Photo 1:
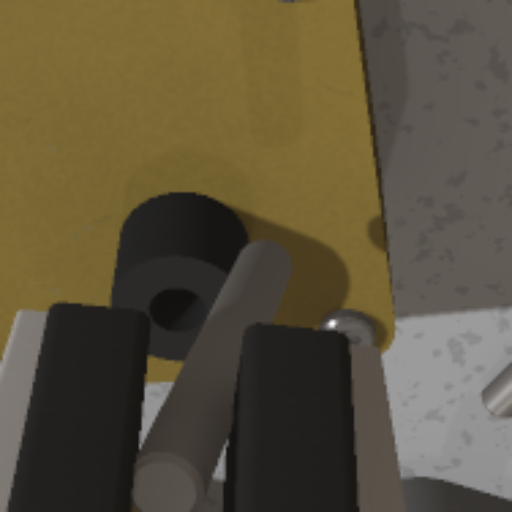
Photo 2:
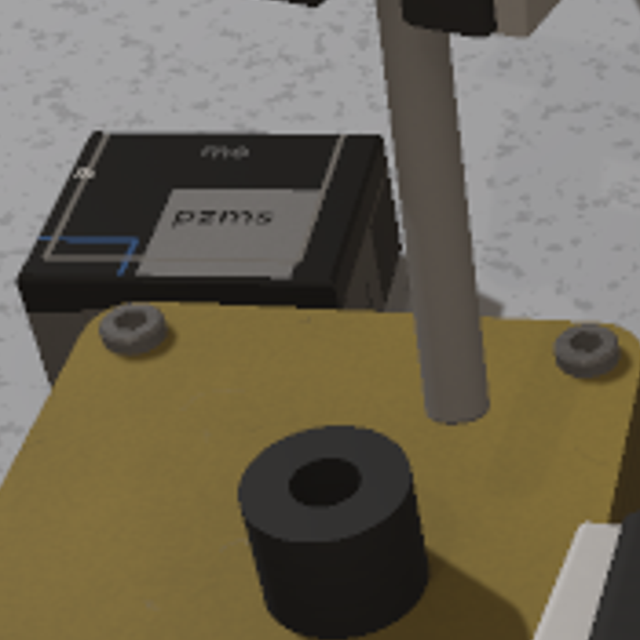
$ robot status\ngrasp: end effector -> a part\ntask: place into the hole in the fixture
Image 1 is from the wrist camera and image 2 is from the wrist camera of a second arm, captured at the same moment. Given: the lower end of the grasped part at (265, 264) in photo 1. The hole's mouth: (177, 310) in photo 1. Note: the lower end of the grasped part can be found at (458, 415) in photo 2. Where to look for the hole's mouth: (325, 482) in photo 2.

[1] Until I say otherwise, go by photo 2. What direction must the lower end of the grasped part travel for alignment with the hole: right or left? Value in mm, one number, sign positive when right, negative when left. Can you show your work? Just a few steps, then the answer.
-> Tip at (458, 415), hole at (325, 482)
Gap along the axis ≈ 2.4 mm
Pushed straight in, it lands at (461, 436)
Its miss has a component of 142.9 px right
Scale that way ≈ 11.97 px/mm
Offset = 142.9 / 11.97 = 11.9 mm
=> -11.9
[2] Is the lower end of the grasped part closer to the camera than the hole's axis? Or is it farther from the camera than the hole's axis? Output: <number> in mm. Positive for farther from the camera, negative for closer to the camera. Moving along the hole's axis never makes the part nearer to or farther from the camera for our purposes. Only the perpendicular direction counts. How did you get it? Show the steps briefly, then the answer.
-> Photo 2: tip at (458, 415), hole at (325, 482)
Photo 1: tip at (265, 264), hole at (177, 310)
Let g be the gap along the axis, d the offset away from photo 2's camera, and s the offset to the right in photo 2
s ≈ 11.9 mm
In photo 2 it looks 3.2 mm out along the axis: 0.75 g + 0.66 d - 0.03 s = 3.2
In photo 1 it looks -5.5 mm out along the axis: 0.64 g - 0.64 d - 0.44 s = -5.5
Solving: g = 2.3 mm, d = 2.7 mm
=> 2.7
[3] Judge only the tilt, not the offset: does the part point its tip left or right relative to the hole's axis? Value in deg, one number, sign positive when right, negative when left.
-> -3
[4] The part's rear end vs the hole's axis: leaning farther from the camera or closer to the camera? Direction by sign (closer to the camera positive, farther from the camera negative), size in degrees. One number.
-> -21
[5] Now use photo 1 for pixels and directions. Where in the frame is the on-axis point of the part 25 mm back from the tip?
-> (225, 353)
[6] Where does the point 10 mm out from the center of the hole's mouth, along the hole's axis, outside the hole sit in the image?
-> (171, 373)
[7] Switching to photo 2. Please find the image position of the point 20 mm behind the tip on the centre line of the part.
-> (431, 186)
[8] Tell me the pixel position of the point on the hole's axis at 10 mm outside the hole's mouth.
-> (305, 391)
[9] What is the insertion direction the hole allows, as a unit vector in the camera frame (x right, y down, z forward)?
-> [0.03, 0.73, 0.68]
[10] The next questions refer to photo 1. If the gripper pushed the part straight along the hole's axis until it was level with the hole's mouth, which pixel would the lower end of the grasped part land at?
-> (265, 250)
